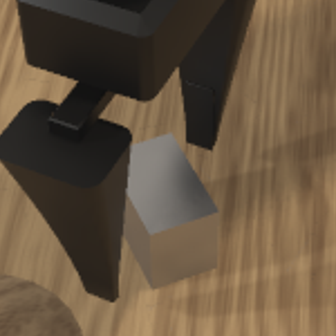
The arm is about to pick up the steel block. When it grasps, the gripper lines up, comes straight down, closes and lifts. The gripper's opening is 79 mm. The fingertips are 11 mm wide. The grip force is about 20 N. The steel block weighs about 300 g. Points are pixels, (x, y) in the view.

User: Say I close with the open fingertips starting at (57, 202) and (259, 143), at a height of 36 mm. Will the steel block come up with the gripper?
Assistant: No
